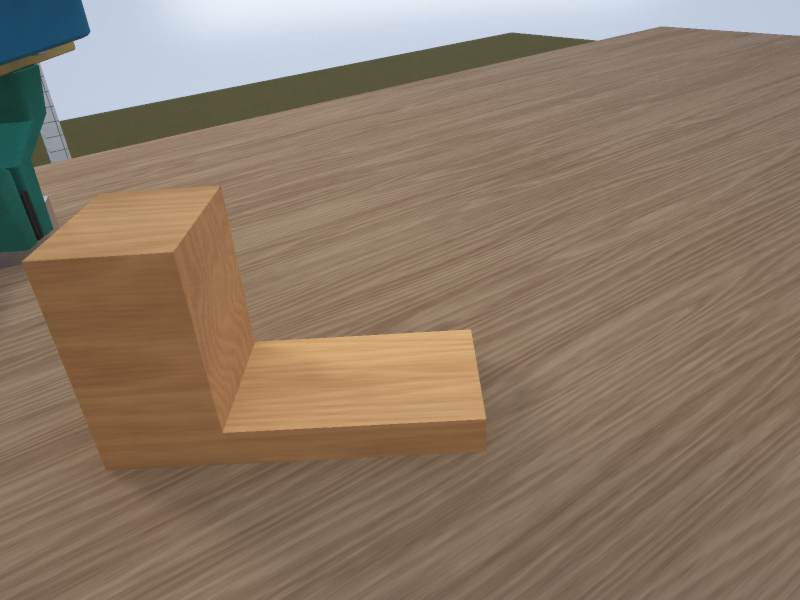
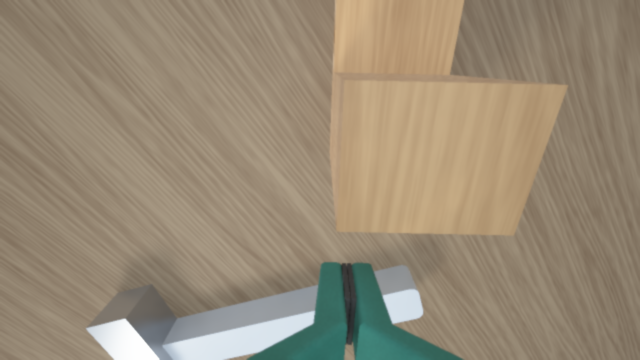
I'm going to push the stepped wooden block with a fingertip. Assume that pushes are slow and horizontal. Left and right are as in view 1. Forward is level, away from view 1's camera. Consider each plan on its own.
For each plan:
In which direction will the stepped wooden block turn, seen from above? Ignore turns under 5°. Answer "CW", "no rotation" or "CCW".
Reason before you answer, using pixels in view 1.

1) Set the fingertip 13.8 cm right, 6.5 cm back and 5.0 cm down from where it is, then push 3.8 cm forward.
Center of mass: (217, 343)
Path: (453, 476) to (445, 388)
Looking along the push, its line passes 7.2 cm right of the center of mass.
Pushing on the right turns it counterclockwise.
Answer: CCW

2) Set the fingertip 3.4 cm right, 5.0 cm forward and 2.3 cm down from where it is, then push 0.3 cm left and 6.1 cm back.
Center of mass: (217, 343)
Path: (177, 235) to (114, 311)
Looking along the push, its line passes 3.5 cm right of the center of mass.
Pushing on the right turns it counterclockwise.
Answer: CCW

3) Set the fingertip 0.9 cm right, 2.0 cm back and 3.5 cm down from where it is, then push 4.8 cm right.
Center of mass: (217, 343)
Path: (47, 363) to (191, 354)
The line of the push goes through the center of mass.
That leaves almost no lever to turn it.
Answer: no rotation

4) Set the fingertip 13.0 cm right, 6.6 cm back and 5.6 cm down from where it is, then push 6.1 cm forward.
Center of mass: (217, 343)
Path: (425, 495) to (419, 365)
Looking along the push, its line passes 6.4 cm right of the center of mass.
Pushing on the right turns it counterclockwise.
Answer: CCW

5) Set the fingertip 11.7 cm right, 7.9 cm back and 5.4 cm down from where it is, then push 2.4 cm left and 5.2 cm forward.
Center of mass: (217, 343)
Path: (376, 532) to (308, 406)
Looking along the push, its line passes 2.2 cm right of the center of mass.
Pushing on the right turns it counterclockwise.
Answer: CCW
